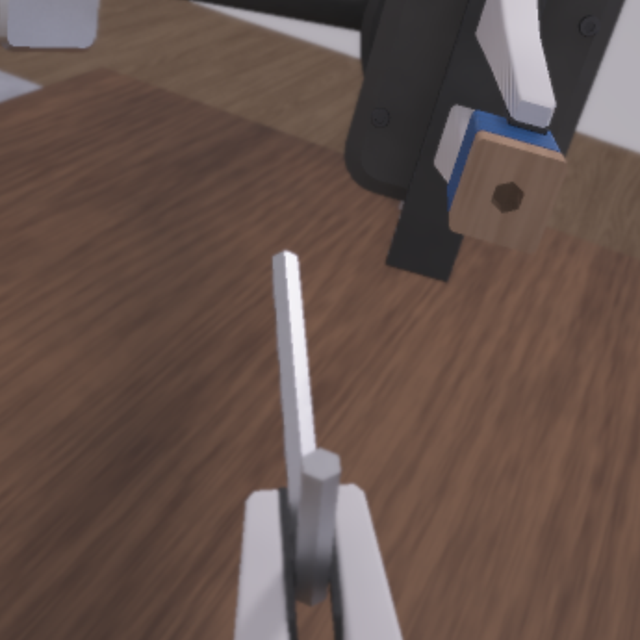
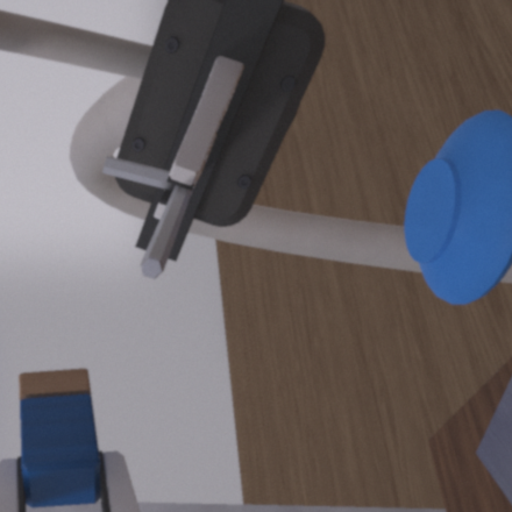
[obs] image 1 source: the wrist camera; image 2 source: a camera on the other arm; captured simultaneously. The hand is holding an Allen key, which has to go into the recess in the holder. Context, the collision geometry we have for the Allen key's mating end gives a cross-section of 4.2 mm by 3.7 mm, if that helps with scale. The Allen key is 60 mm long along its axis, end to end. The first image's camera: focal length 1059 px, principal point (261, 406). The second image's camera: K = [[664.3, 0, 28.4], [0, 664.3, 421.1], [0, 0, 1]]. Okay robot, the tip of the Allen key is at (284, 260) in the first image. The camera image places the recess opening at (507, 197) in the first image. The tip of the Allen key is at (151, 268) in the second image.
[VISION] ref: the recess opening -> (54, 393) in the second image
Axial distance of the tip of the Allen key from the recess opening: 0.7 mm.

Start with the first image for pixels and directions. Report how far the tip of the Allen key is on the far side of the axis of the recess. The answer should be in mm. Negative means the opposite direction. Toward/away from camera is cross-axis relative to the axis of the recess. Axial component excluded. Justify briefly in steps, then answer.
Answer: The first image: tip at (284, 260), recess at (507, 197)
The second image: tip at (151, 268), recess at (54, 393)
Let g be the gap along the axis, d the offset away from the first image's camera, and s the offset to the right in the first image
s ≈ -31.3 mm
In the first image it looks -0.4 mm out along the axis: 0.26 g + 0.89 d + 0.37 s = -0.4
In the second image it looks 20.2 mm out along the axis: 0.71 g - 0.14 d - 0.69 s = 20.2
Solving: g = 0.5 mm, d = 12.4 mm
=> 12.4
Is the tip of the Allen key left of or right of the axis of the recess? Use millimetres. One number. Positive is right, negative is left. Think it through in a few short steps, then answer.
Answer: Tip at (284, 260), recess at (507, 197)
Gap along the axis ≈ 0.7 mm
Pushed straight in, it lands at (284, 259)
Its miss has a component of 214.4 px left
Scale that way ≈ 6.85 px/mm
Offset = 214.4 / 6.85 = 31.3 mm
=> -31.3
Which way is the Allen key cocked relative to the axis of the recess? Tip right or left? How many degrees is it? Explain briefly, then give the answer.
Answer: Tip at (284, 260)
50 mm back along its center line: (306, 527)
If it were straight, that would be at (227, 401)
The difference has a component of 83.1 px right
At about 8.82 px/mm, that's 83.1 / 8.82 = 9.4 mm
Its rear end leans asin(9.4 / 50) = 11° that way, so its tip points left
=> 11 degrees left
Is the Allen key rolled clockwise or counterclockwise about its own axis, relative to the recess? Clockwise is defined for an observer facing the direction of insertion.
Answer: Counterclockwise
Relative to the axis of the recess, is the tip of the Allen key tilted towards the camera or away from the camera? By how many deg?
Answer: 20 degrees towards
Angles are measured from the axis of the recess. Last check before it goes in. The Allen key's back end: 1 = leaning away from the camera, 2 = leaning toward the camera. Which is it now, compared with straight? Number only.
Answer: 1
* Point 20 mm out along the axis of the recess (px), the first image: (518, 237)
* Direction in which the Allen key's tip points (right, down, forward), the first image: [-0.04, -0.72, 0.69]
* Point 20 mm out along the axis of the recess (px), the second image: (49, 330)
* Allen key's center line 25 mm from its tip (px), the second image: (169, 225)
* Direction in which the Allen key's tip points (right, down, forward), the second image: [-0.29, 0.53, -0.79]
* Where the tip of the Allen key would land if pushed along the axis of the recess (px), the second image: (152, 270)
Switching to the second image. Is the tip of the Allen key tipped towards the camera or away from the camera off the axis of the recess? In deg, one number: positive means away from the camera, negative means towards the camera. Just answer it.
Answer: -17
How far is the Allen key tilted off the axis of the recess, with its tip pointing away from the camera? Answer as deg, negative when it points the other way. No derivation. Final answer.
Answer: -17
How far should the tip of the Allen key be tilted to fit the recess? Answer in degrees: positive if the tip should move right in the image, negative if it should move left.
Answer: +15°
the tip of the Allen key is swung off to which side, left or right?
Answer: left
